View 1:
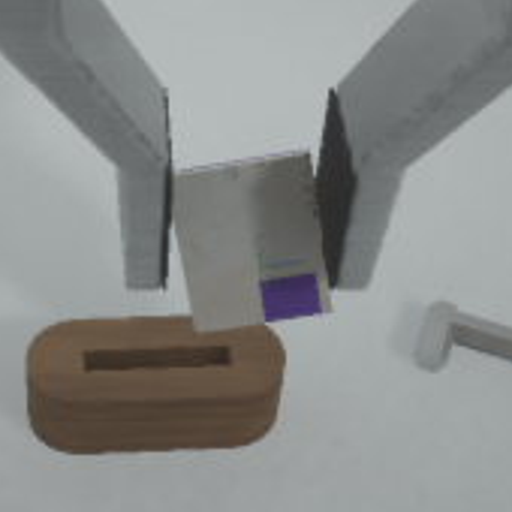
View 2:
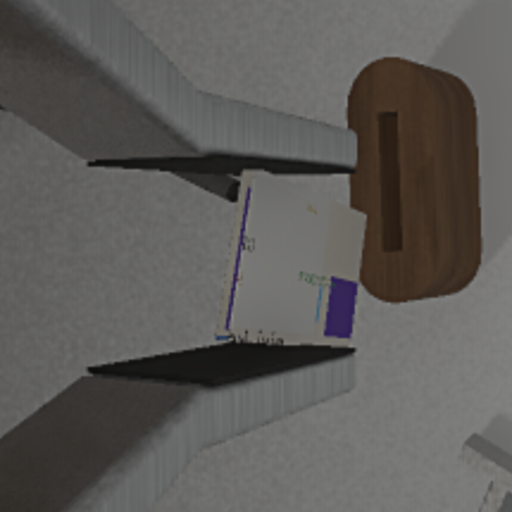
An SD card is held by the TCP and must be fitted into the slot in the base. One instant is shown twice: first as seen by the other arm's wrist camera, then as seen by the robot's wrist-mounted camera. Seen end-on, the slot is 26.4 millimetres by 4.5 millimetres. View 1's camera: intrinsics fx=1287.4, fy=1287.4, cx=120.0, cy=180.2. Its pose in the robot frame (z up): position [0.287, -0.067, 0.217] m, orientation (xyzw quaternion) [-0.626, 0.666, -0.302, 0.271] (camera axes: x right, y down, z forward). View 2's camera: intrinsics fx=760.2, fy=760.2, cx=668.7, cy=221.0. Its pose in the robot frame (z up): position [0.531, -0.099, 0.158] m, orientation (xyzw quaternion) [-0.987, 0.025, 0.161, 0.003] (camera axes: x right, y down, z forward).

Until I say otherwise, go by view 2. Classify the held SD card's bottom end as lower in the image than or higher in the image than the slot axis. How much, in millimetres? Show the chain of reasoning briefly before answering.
Leading end at [353, 281], slot at [389, 181]
Gap along the axis ≈ 9.8 mm
Pushed straight in, it lands at [390, 277]
Its miss has a component of 95.8 px toward the bottom of the picture
Scale that way ≈ 5.27 px/mm
Offset = 95.8 / 5.27 = 18.2 mm
=> Lower, 18.2 mm
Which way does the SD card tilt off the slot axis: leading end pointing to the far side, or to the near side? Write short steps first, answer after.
Leading end at [353, 281]
30 mm back along its center line: [244, 254]
If it were straight, that would be at [201, 297]
The difference has a component of 35.9 px to the near side
At about 5.46 px/mm, that's 35.9 / 5.46 = 6.6 mm
Its tail end leans asin(6.6 / 30) = 13° that way, so its leading end points to the far side
=> Far side
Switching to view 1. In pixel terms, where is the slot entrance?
[157, 357]
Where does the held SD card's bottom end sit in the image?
[263, 320]
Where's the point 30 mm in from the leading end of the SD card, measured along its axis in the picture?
[238, 173]
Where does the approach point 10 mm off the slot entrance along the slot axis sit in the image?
[159, 320]
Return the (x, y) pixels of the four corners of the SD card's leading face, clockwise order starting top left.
[195, 327], [331, 306], [332, 313], [195, 334]
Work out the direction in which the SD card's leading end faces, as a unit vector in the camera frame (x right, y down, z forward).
[0.19, 0.85, 0.49]
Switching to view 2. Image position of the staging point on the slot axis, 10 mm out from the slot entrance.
[351, 178]
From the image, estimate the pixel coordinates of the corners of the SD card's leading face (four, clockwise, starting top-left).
[356, 214], [367, 215], [350, 349], [338, 349]
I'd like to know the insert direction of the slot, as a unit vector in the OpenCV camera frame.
[0.32, 0.00, 0.95]
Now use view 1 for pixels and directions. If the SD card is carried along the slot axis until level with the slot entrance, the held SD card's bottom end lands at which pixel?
[258, 356]
